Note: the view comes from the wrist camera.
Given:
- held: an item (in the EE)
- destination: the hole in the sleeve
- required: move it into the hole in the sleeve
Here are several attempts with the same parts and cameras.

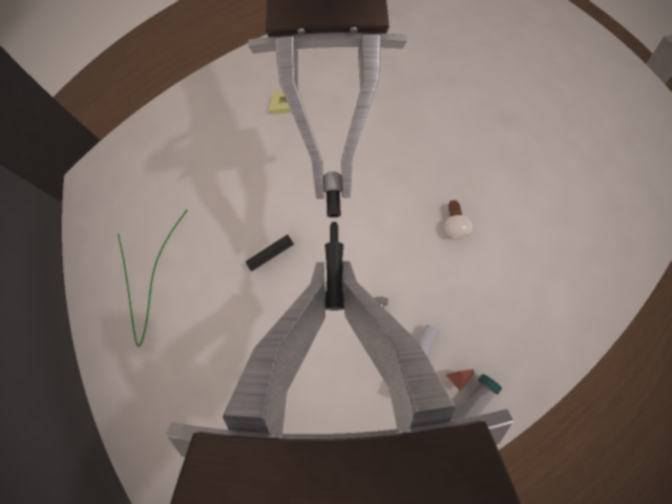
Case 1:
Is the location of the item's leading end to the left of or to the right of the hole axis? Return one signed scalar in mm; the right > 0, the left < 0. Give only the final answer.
0
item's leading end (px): (334, 222)
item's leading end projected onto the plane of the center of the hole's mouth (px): (333, 213)

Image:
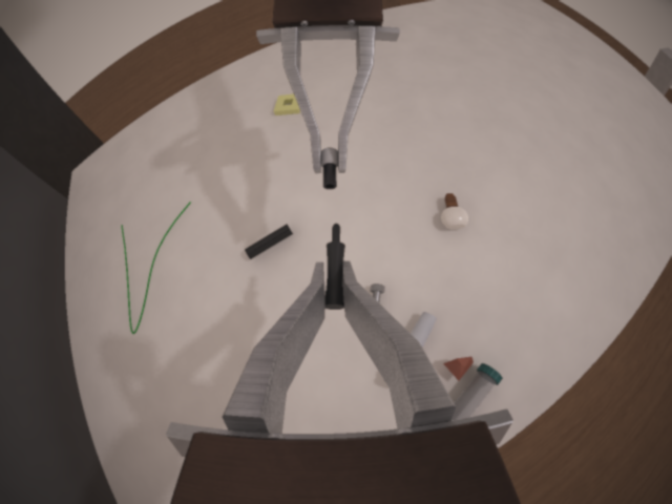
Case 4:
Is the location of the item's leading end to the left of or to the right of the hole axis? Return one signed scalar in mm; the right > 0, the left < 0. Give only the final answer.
4
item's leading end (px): (336, 224)
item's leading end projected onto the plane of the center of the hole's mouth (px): (335, 187)

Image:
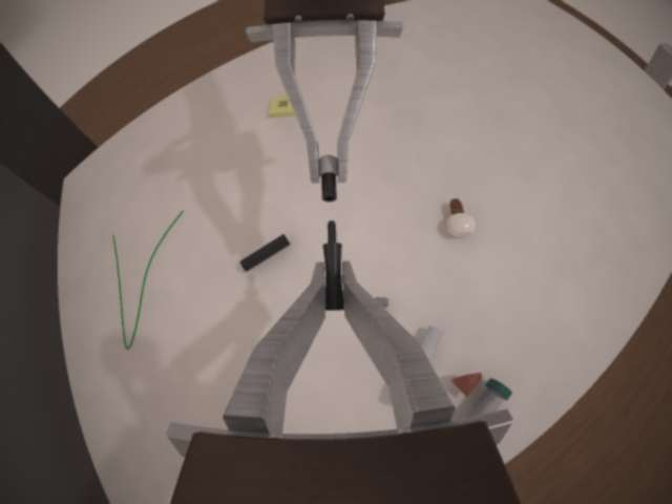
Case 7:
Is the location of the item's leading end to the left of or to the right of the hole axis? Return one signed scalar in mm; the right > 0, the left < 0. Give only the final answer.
1
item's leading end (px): (331, 221)
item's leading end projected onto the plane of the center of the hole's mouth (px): (330, 204)
